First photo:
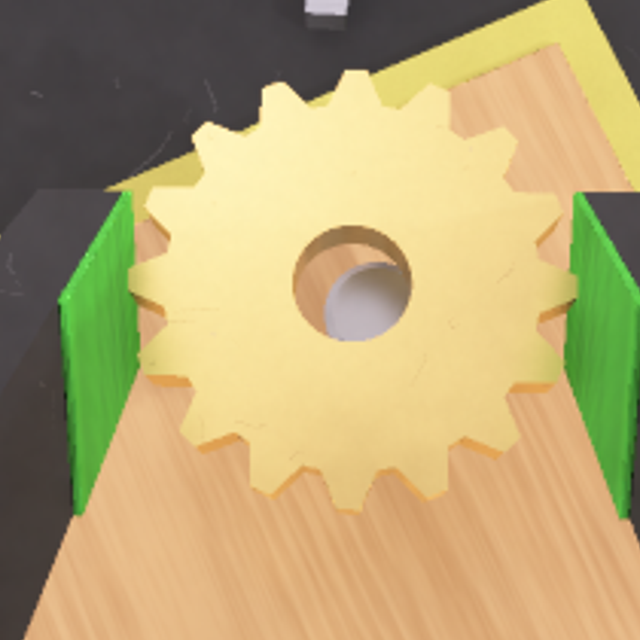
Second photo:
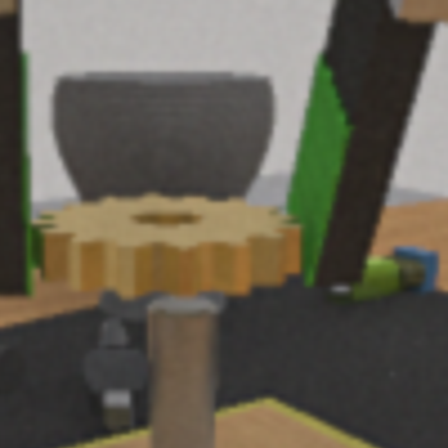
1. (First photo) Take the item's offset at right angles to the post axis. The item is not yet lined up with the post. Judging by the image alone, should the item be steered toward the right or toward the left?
Toward the right
